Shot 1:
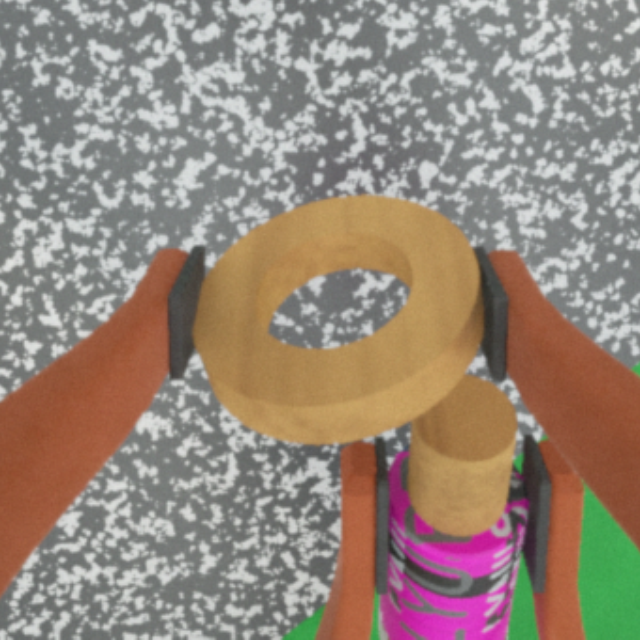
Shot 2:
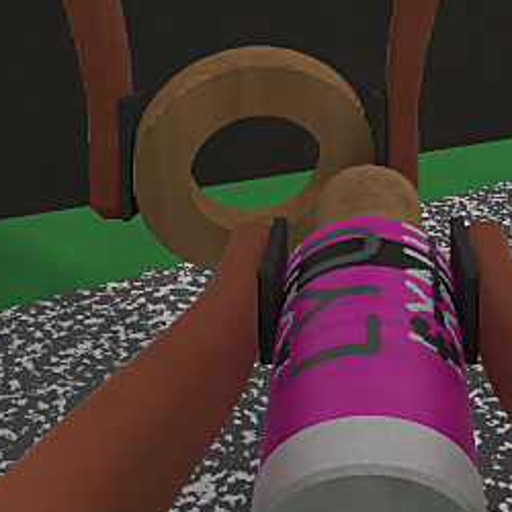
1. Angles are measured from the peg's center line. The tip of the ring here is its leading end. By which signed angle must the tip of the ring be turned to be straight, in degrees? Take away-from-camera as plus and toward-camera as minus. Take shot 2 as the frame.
+2°
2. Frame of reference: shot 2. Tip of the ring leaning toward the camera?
Yes
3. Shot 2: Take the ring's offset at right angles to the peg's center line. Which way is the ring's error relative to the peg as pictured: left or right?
Left
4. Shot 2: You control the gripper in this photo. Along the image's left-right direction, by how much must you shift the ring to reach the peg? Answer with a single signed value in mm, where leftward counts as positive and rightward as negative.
-17 mm
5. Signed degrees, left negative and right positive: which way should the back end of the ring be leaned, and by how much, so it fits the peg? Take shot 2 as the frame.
+12°
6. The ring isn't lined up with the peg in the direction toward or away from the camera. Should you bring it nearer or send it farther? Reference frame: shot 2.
Nearer
